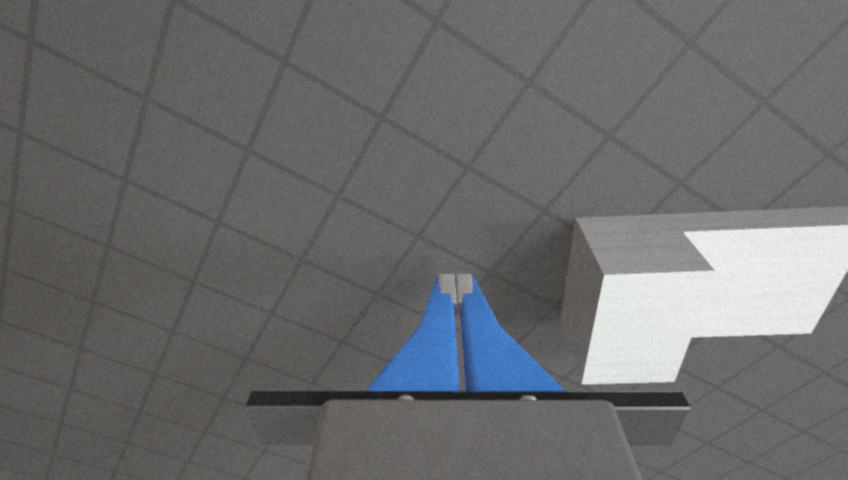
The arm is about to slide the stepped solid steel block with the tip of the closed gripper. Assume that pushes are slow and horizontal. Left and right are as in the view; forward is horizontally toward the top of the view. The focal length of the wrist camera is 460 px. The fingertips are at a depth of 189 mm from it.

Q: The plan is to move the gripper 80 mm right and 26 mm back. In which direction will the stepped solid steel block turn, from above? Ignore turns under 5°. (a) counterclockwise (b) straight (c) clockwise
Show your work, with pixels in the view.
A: The push goes from [454, 281] to [633, 327].
In the view, it goes mostly right.
The center of mass is at [673, 289].
The push's line passes below the center of mass.
Pushing right, below the center of mass, turns it counterclockwise.
Answer: a

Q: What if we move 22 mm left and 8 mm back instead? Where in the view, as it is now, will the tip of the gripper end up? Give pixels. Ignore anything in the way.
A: [401, 295]

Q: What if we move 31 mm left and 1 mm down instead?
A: [380, 278]
